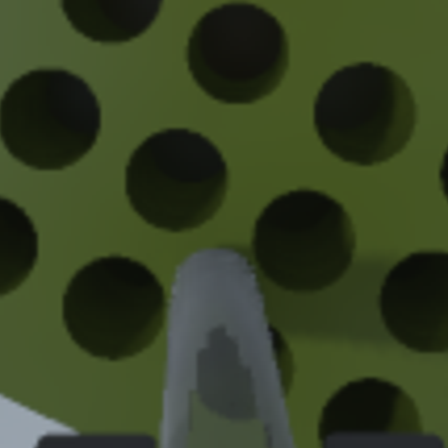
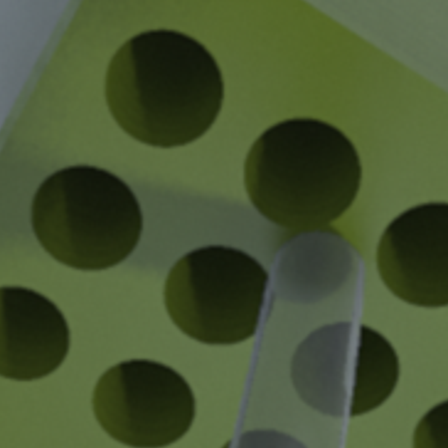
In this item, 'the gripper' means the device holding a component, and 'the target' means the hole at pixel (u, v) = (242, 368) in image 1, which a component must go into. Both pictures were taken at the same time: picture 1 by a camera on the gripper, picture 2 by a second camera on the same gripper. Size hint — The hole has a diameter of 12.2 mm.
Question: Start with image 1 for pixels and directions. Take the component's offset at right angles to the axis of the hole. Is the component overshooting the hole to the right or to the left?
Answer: left

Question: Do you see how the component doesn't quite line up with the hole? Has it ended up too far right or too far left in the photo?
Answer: It's ended up too far left.

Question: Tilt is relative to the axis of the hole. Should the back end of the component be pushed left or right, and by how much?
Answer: Left, 2°

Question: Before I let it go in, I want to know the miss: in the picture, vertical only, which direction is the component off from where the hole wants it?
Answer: Up

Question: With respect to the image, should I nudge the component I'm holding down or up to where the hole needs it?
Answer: down
